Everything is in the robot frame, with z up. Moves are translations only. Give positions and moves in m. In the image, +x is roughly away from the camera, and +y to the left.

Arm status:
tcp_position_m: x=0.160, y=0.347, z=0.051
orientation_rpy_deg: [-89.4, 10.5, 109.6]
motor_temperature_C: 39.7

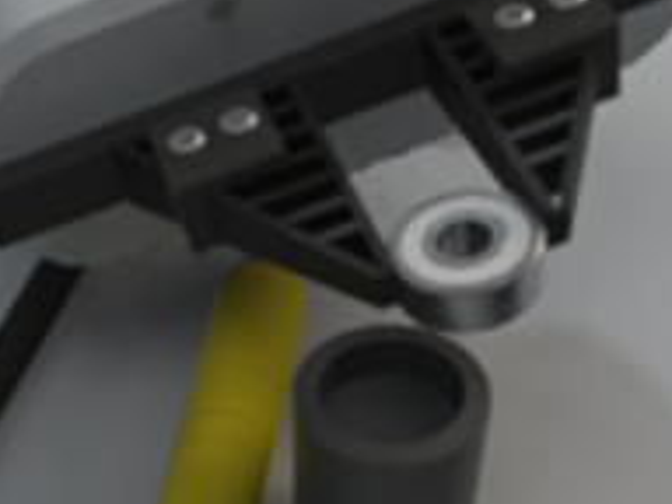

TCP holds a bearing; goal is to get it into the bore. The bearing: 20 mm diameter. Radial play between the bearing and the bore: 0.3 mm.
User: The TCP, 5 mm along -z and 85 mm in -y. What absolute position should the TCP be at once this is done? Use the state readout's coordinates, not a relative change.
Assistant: x=0.160, y=0.262, z=0.046
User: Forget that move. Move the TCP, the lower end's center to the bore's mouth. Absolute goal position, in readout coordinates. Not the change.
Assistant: x=0.152, y=0.357, z=0.038
